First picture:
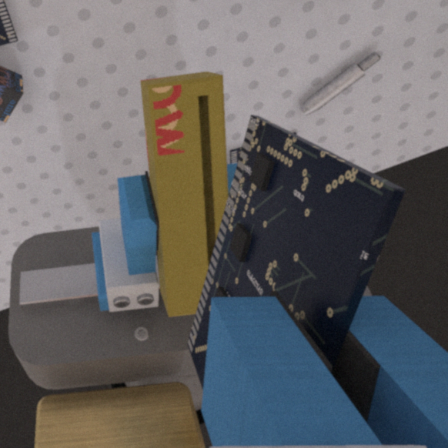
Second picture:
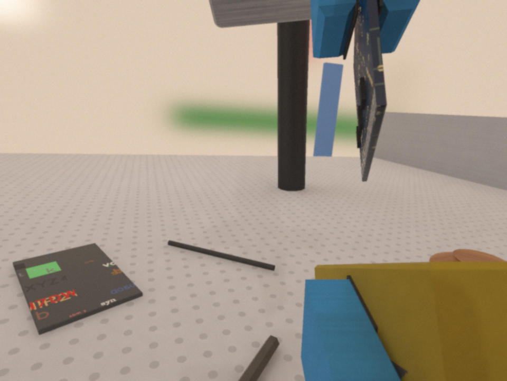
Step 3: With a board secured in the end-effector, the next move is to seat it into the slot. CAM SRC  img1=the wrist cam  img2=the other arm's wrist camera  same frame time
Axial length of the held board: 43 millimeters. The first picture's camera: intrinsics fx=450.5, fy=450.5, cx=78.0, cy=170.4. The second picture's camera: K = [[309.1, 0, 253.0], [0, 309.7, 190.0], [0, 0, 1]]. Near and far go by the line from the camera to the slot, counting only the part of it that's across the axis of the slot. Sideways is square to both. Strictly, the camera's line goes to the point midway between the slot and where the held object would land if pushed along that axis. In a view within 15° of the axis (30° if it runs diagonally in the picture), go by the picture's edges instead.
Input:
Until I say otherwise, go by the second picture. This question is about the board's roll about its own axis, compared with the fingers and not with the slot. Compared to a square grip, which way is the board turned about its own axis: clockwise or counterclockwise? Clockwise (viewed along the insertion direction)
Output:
clockwise
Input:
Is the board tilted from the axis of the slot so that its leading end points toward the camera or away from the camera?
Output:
away
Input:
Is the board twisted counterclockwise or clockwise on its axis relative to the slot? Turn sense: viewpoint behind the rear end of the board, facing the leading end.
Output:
clockwise
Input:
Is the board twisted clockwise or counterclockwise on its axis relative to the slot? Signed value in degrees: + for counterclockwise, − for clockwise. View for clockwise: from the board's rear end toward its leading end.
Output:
-17
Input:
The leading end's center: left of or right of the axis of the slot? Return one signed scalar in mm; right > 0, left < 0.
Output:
-4.5
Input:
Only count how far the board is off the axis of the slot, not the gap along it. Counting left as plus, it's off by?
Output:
4.5 mm
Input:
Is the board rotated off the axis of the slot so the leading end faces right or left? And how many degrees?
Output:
1° left
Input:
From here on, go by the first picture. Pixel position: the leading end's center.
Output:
(219, 239)
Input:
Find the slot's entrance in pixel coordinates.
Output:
(209, 198)
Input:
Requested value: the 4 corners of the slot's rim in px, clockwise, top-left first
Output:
(198, 96), (208, 95), (218, 288), (210, 289)
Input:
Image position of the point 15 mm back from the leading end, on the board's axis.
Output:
(243, 275)
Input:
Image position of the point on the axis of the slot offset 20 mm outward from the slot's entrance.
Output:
(232, 227)
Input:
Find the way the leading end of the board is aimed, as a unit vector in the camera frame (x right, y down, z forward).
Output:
[0.00, -0.31, 0.95]
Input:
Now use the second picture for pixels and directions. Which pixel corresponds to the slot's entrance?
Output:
(401, 264)
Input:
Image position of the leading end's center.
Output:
(370, 156)
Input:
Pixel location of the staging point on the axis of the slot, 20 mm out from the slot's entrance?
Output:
(392, 179)
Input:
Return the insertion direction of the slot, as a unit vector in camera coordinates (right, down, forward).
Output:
[0.00, 0.97, -0.24]
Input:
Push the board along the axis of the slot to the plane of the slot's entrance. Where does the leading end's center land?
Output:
(380, 264)
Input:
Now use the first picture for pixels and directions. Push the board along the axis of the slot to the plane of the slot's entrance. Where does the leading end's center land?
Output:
(191, 199)
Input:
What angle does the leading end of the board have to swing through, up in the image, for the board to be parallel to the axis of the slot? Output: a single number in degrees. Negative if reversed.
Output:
-2
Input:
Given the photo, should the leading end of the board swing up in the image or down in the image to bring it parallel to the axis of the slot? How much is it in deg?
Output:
2° down
